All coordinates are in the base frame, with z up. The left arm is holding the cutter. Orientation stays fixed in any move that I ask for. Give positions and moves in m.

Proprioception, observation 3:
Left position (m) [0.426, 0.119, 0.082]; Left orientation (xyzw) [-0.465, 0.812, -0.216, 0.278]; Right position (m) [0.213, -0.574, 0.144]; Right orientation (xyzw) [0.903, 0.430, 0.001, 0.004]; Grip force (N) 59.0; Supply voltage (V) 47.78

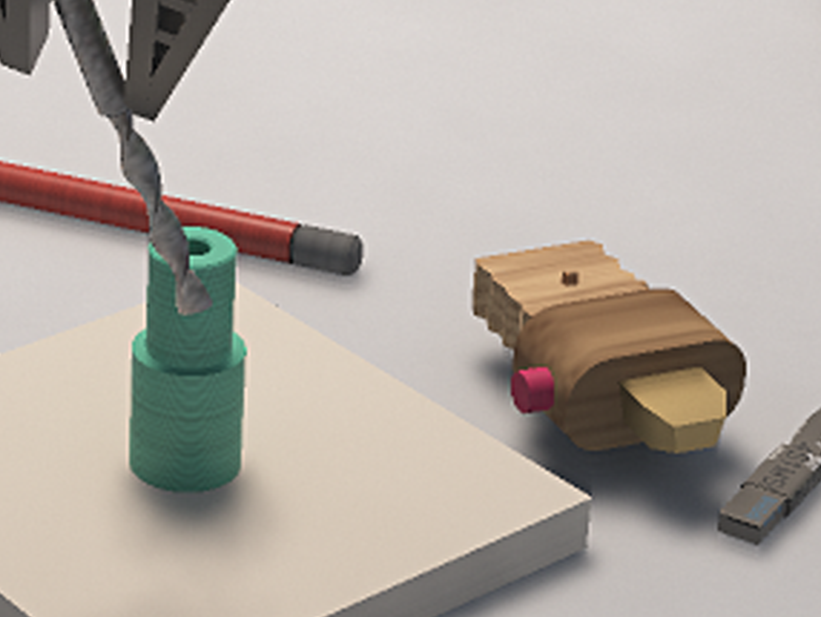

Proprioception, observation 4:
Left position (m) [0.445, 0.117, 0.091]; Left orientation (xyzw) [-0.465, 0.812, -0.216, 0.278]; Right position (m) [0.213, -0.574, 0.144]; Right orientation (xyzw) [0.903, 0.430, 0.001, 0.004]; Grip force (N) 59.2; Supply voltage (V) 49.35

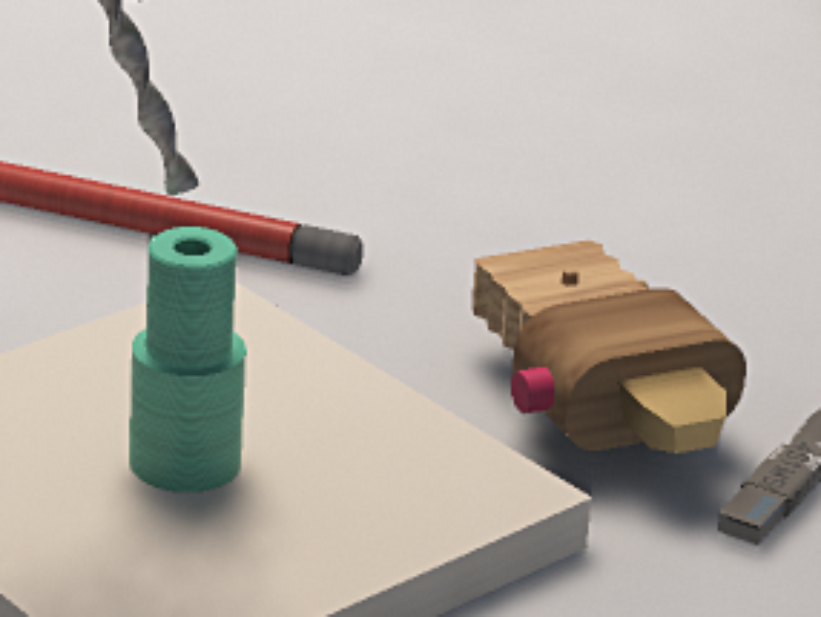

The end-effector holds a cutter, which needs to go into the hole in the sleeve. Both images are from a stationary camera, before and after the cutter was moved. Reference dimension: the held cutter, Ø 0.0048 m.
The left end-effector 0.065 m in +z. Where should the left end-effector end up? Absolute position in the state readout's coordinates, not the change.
[0.445, 0.117, 0.156]

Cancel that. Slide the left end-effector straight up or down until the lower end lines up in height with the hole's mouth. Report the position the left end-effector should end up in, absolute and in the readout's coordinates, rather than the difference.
[0.445, 0.117, 0.081]
